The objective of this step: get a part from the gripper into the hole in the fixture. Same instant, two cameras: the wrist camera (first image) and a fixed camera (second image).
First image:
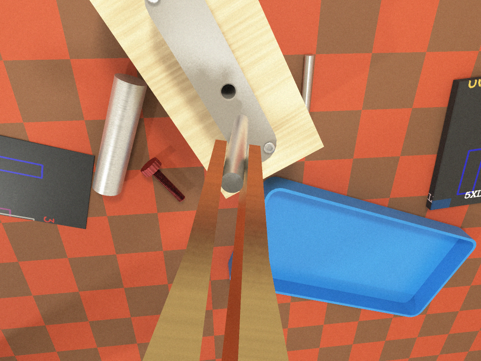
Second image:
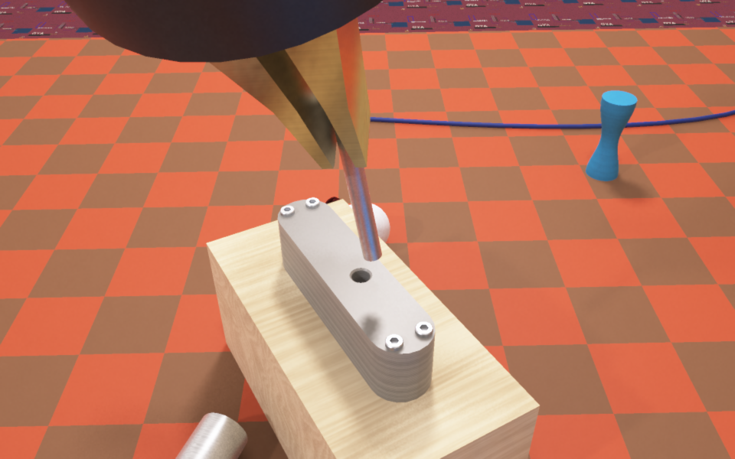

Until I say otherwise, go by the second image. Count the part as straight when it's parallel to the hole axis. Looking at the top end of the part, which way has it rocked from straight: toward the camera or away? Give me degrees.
Away from the camera, 2°
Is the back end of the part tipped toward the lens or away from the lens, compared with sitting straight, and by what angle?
Away from the lens, 2°
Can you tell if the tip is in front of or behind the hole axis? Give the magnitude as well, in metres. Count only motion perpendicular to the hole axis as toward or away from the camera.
0.0081 m in front
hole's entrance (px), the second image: x=360, y=275
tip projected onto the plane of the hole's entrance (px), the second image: x=372, y=291
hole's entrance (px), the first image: x=228, y=92
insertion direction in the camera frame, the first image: [-0.11, -0.48, 0.87]
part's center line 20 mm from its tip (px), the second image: x=360, y=201
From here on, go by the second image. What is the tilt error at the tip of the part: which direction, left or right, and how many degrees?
Right, 9°
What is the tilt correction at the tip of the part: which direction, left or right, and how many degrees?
Left, 9°
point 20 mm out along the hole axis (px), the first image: x=233, y=105
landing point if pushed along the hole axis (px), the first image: x=237, y=110
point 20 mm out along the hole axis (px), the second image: x=359, y=226
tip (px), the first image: x=241, y=121
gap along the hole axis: 0.0150 m
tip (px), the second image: x=372, y=255
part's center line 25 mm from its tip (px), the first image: x=238, y=143
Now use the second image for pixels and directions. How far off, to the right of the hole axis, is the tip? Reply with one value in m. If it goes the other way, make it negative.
0.0038
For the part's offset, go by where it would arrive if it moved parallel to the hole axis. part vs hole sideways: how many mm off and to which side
3.8 mm, right
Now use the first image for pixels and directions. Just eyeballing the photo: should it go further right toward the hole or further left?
It should go further left.
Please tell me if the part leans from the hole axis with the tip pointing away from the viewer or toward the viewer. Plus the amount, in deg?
5° away
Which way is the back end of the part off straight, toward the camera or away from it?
Toward the camera, by 5°.
